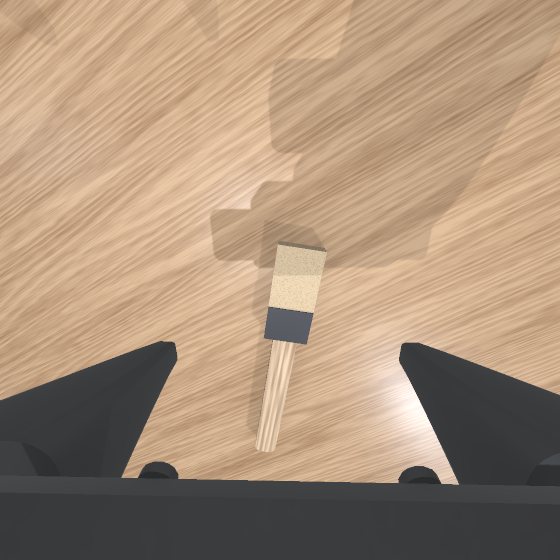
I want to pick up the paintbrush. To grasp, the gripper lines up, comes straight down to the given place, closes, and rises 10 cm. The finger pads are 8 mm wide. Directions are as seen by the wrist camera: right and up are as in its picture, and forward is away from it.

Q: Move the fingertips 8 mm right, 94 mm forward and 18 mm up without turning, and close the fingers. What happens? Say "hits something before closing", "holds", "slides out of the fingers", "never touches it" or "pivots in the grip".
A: holds

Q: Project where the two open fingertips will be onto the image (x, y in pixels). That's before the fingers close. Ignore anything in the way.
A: (242, 288) and (348, 288)

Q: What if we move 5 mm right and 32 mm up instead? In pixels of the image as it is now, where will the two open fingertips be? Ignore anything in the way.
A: (192, 255) and (416, 254)

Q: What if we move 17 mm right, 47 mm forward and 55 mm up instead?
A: (245, 221) and (390, 220)
